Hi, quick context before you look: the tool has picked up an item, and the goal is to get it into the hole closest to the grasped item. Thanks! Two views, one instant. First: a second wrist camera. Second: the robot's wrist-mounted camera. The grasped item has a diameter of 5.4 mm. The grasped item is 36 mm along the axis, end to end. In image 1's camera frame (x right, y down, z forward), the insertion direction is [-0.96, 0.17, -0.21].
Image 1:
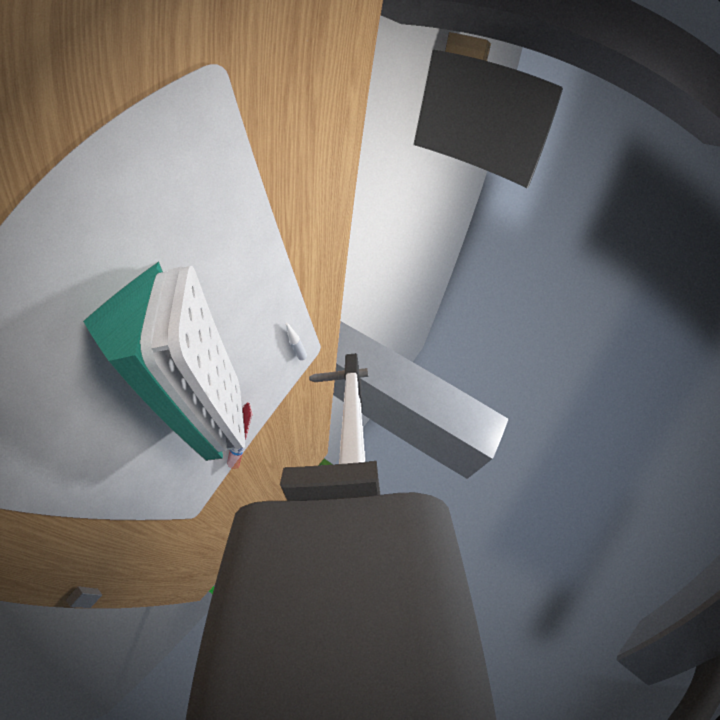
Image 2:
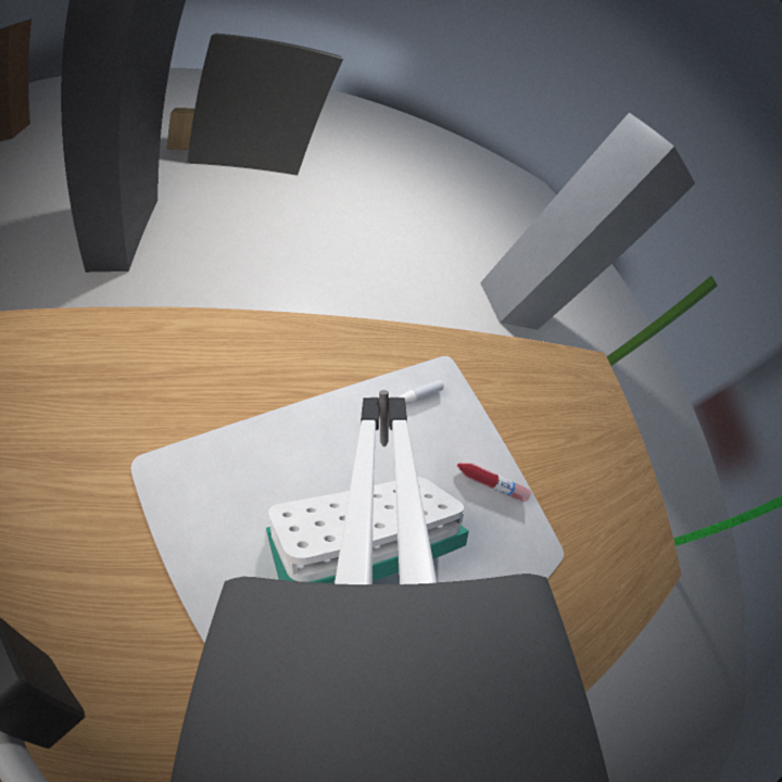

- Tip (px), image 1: (309, 378)
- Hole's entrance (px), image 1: (218, 394)
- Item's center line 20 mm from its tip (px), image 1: (341, 375)
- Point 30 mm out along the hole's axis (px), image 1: (265, 386)
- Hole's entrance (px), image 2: (379, 525)
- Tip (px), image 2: (384, 445)
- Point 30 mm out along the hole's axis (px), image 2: (381, 486)
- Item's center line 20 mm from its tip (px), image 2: (384, 417)
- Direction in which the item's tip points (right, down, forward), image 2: [0.00, 0.89, 0.45]
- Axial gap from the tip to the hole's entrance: 57.6 mm
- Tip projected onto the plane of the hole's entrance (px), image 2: (380, 524)
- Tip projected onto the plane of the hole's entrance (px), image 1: (218, 394)
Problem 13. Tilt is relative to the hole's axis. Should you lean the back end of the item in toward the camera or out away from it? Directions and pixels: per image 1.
away
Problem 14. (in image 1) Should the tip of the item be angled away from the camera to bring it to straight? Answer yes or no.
no
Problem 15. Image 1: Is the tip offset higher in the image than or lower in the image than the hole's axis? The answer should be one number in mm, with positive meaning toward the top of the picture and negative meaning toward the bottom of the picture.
0.0
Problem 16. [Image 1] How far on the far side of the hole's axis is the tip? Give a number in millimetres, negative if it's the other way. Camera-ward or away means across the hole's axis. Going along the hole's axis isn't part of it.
0.8
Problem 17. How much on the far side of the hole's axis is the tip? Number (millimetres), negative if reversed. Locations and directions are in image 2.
0.7
